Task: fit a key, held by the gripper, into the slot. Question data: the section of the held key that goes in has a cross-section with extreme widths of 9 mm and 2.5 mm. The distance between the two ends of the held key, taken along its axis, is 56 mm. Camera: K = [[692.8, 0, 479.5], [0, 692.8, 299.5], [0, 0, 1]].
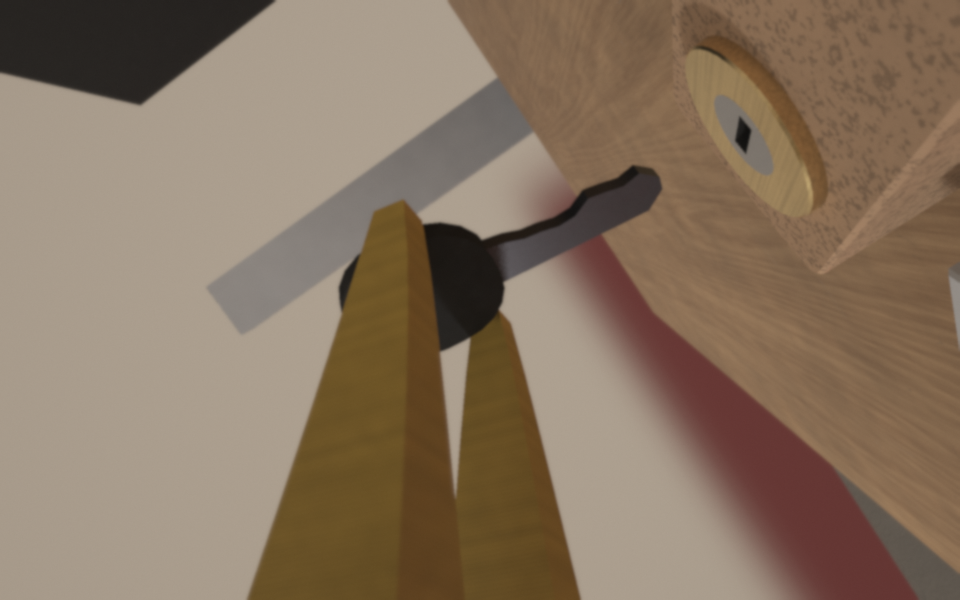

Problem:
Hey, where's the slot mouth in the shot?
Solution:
(743, 135)

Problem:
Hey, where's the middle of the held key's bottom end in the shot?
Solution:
(657, 178)

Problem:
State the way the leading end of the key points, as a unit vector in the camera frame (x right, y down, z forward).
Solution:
[0.89, -0.44, -0.08]

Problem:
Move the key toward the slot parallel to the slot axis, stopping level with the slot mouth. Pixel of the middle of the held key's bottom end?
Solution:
(735, 126)

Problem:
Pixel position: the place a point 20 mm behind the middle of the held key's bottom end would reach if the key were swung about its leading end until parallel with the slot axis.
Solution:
(553, 248)

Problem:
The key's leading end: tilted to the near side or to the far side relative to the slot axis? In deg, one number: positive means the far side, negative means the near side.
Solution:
3

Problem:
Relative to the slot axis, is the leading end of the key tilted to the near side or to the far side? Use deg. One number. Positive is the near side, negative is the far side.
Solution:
-3

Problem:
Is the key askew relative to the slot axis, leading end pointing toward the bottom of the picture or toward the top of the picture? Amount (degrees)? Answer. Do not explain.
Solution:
8 degrees down

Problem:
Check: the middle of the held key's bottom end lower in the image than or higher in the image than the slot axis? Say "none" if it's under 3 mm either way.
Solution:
none

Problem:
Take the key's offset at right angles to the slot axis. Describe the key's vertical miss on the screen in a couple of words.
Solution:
Too far up

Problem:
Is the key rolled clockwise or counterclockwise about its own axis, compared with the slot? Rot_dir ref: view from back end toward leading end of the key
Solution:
Counterclockwise

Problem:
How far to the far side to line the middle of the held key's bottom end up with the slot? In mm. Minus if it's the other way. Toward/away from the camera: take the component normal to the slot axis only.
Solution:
-0.4
